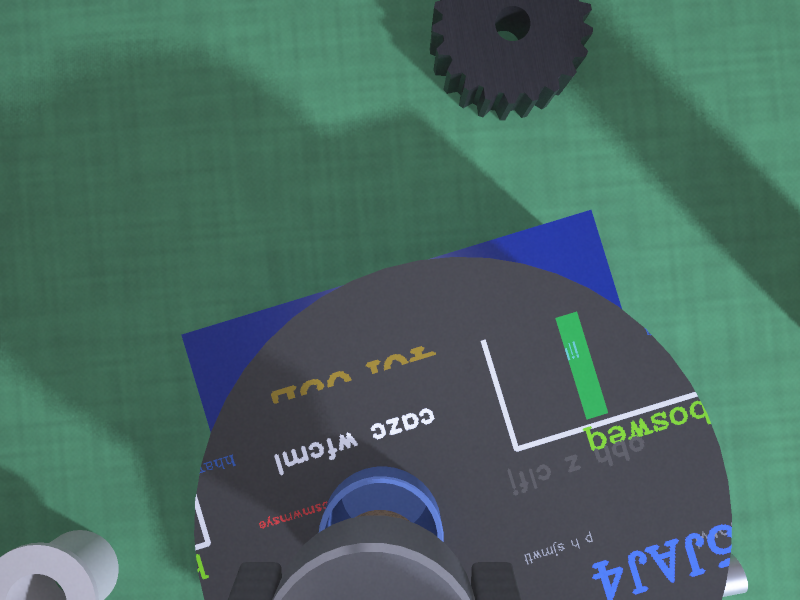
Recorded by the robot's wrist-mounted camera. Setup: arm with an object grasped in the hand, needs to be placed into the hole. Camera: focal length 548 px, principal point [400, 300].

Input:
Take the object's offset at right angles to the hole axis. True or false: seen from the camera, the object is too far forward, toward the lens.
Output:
False
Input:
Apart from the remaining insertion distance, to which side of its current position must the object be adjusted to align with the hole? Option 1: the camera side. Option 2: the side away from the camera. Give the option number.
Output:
1
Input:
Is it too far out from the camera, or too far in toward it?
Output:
Too far out from the camera, 1.8 mm.
